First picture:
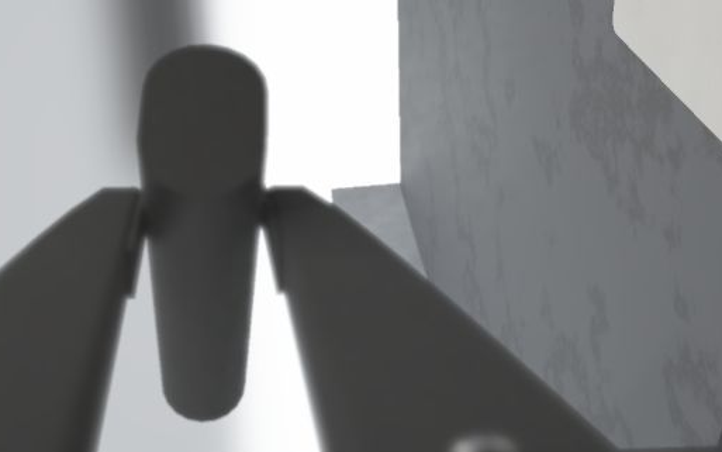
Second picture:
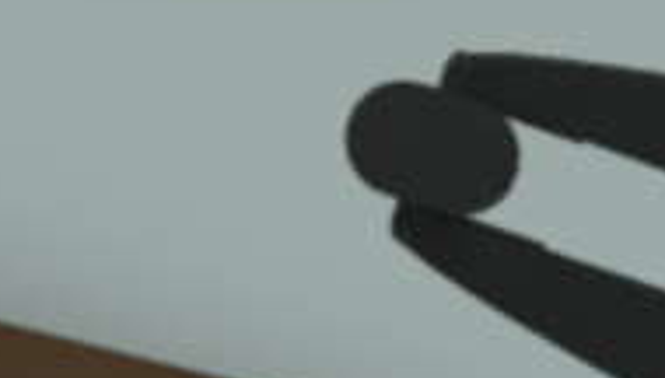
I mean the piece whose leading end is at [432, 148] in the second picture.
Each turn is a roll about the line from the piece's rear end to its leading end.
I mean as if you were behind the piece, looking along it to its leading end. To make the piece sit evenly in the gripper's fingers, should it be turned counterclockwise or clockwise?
Counterclockwise

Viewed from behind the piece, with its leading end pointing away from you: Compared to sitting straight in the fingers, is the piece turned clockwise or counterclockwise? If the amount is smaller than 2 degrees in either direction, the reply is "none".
Clockwise
